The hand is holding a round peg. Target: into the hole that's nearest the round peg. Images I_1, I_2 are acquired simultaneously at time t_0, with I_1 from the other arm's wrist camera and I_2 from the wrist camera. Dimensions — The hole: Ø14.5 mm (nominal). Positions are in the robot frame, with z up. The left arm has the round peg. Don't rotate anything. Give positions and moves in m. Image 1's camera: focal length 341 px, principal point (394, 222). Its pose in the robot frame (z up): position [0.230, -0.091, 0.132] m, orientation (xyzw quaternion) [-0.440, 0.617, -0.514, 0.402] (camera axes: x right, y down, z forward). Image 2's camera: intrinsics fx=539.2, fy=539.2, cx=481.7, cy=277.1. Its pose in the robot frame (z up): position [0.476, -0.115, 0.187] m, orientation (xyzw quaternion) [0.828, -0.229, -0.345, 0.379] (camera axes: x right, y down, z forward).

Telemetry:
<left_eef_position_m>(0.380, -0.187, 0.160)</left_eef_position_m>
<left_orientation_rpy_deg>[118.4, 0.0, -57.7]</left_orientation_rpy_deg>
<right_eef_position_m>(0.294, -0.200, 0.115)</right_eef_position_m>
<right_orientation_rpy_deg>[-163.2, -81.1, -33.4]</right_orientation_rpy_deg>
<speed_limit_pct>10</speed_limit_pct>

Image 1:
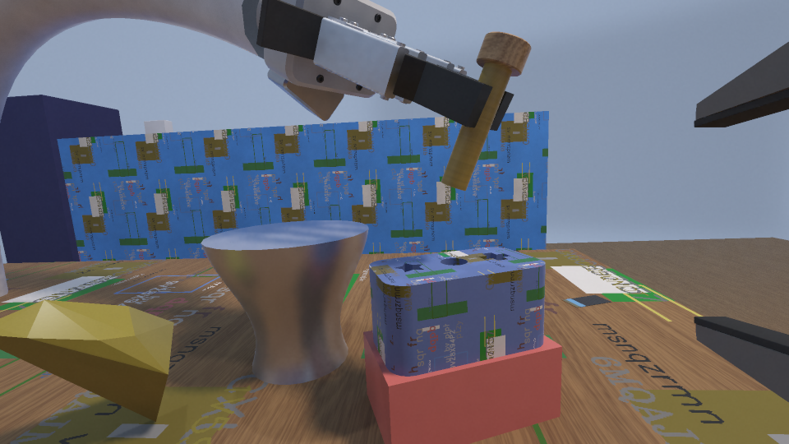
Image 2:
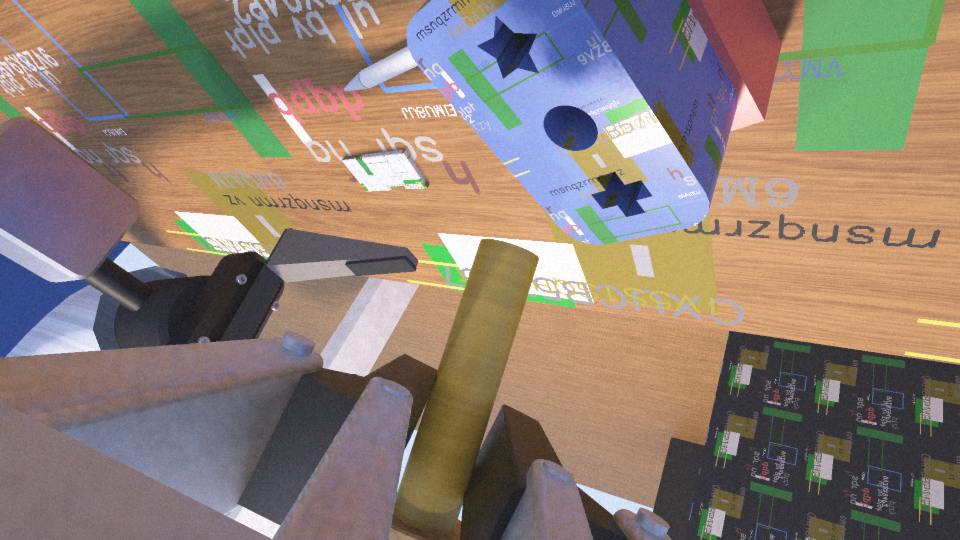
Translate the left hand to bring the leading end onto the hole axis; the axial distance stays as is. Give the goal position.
(0.381, -0.187, 0.160)

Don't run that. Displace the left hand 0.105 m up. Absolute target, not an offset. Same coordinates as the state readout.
(0.380, -0.187, 0.265)
